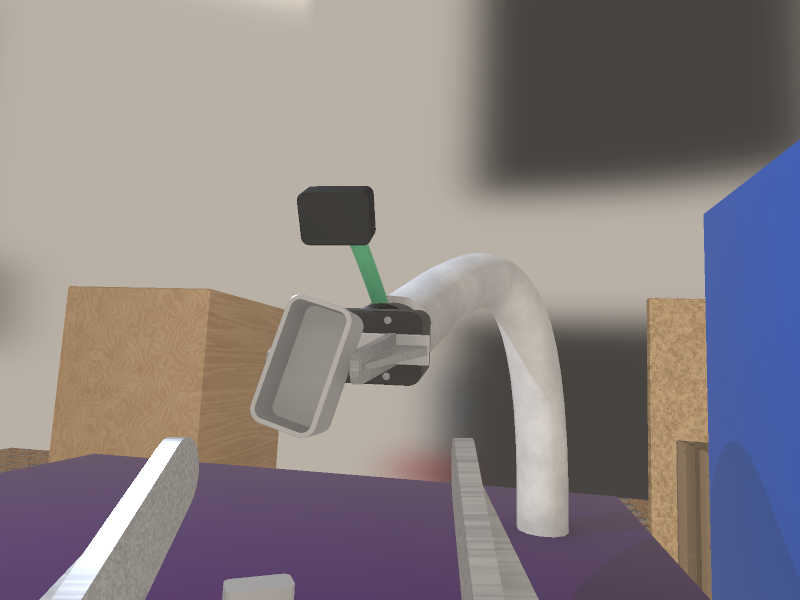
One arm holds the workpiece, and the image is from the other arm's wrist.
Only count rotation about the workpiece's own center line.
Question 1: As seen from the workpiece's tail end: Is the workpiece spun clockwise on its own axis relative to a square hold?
no

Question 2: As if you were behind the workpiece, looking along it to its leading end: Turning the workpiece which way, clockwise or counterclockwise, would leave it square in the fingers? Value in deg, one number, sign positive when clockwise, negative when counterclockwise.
16

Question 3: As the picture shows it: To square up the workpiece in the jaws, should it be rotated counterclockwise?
yes
